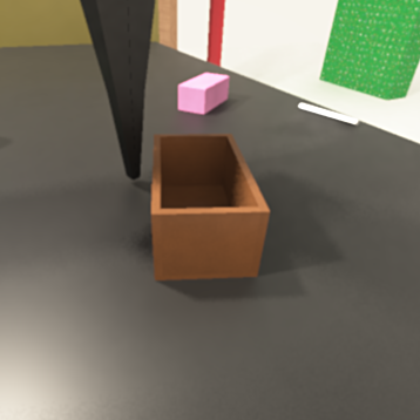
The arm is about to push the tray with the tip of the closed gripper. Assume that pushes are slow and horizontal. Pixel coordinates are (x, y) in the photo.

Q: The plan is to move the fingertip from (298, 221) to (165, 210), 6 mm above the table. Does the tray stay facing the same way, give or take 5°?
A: No
